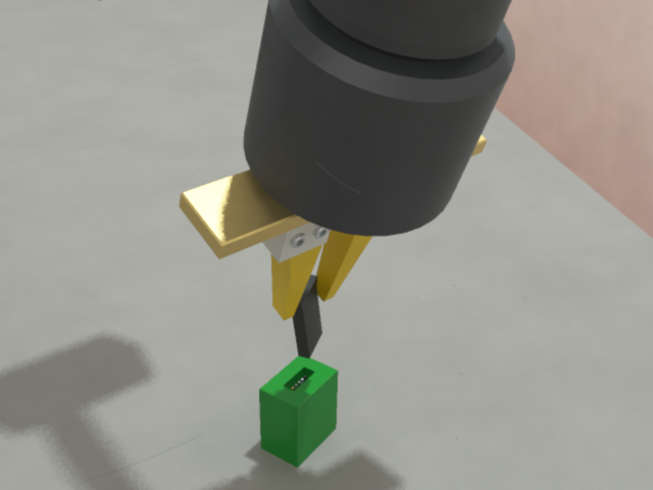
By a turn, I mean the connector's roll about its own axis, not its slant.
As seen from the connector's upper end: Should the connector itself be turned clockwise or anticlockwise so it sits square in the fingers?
clockwise

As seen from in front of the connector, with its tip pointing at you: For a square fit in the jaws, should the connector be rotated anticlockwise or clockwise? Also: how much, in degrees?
31 degrees anticlockwise

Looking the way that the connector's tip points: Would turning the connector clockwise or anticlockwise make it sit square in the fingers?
clockwise
